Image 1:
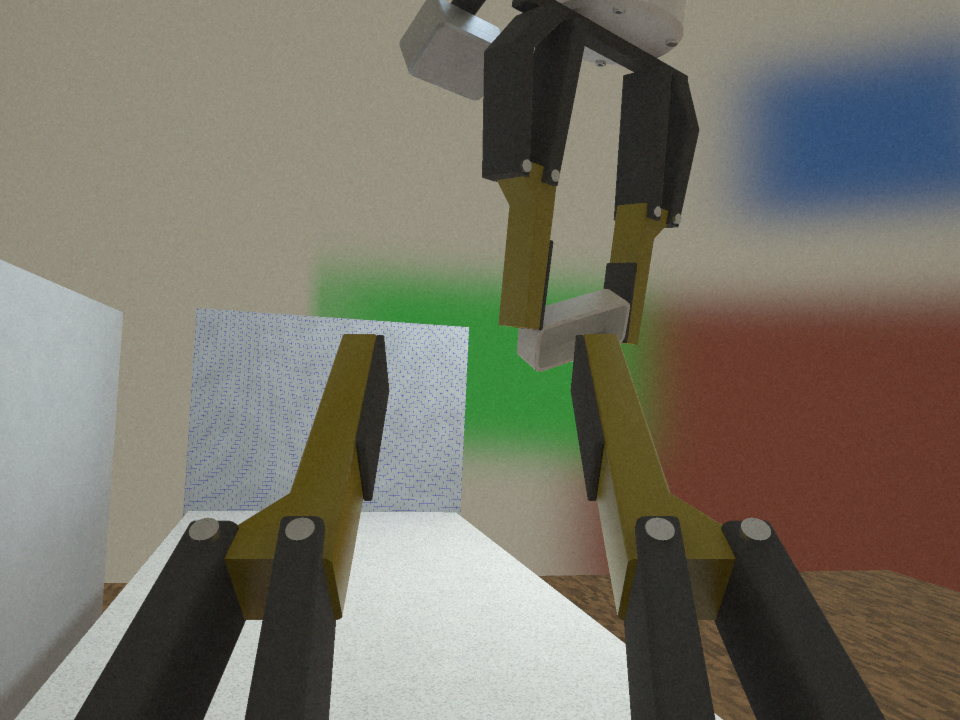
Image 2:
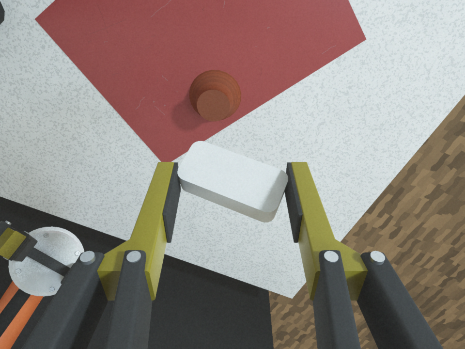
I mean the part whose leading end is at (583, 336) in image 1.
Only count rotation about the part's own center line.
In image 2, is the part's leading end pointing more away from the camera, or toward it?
away
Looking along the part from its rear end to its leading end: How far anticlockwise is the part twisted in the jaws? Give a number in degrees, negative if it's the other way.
-23
